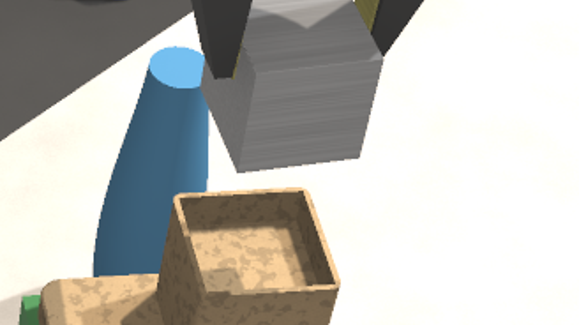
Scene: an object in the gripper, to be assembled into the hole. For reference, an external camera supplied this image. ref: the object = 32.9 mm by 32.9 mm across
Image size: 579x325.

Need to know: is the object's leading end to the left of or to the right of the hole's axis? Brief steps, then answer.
Lower end at (278, 122), hole at (255, 240)
Gap along the axis ≈ 44.5 mm
Pushed straight in, it lands at (250, 241)
Its miss has a component of 4.7 px to the left
Scale that way ≈ 3.68 px/mm
Offset = 4.7 / 3.68 = 1.3 mm
Final answer: left
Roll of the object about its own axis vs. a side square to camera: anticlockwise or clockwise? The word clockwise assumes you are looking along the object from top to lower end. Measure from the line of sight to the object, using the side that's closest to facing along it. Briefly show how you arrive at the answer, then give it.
Across its lower end, its midline runs from (218, 130) to (338, 115)
Square to the camera, that would run from (216, 110) to (341, 135)
So it's rolled about 26° anticlockwise
Final answer: anticlockwise
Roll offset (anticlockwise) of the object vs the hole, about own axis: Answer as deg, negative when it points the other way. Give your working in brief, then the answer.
Across its lower end, its midline runs from (218, 130) to (338, 115)
Matched to the hole, that would run from (216, 127) to (339, 118)
So it's rolled about 4° anticlockwise
Final answer: 4
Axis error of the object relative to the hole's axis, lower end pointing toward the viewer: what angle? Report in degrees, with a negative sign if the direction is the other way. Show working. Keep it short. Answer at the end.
If it were straight, the object would be seen about 48° from end-on
It's seen about 48° from end-on
Its top leans 48 - 48 = 0°
Final answer: 0
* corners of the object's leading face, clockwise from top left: (199, 88), (317, 74), (359, 158), (237, 174)
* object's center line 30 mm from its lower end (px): (296, 35)
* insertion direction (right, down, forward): [-0.04, 0.69, 0.72]
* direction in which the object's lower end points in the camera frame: [-0.02, 0.69, 0.72]
